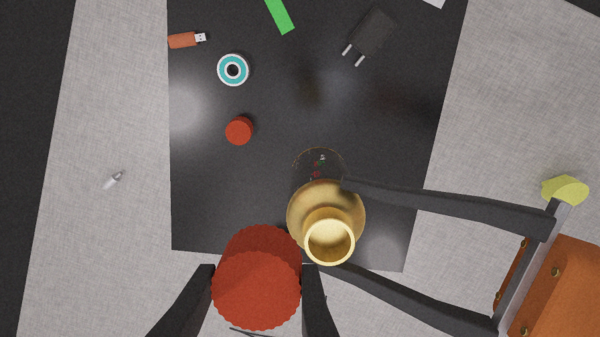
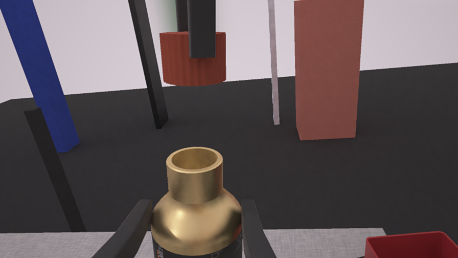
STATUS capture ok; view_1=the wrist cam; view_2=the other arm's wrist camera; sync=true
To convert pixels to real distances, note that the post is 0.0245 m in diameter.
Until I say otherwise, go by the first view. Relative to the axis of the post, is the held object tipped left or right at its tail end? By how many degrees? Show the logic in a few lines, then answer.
Leading end at [263, 260]
20 mm back along its center line: [256, 289]
If it were straight, that would be at [257, 289]
The difference has a component of 0.6 px left
At about 2.96 px/mm, that's 0.6 / 2.96 = 0.2 mm
Its tail end leans asin(0.2 / 20) = 1° that way, so its leading end points right
So: left, 1°
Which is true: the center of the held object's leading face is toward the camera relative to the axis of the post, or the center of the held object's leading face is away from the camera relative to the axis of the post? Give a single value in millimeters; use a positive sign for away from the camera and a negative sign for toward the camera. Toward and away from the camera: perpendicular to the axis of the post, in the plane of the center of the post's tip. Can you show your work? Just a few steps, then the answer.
The first view: leading end at [263, 260], post at [329, 243]
The second view: leading end at [195, 79], post at [194, 158]
Let g be the gap along the axis, d the offset away from the first view's camera, and s the offset to the right in the first view
s ≈ -28.0 mm
In the first view it looks 2.9 mm out along the axis: 0.44 g + 0.88 d + 0.16 s = 2.9
In the second view it looks 38.4 mm out along the axis: 0.89 g - 0.06 d - 0.45 s = 38.4
Solving: g = 28.6 mm, d = -5.9 mm
So: -5.9
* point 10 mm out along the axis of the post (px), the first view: [331, 253]
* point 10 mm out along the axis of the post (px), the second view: [193, 137]
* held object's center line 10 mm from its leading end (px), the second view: [194, 58]
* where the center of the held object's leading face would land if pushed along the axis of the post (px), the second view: [197, 133]
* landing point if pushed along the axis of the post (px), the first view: [269, 229]
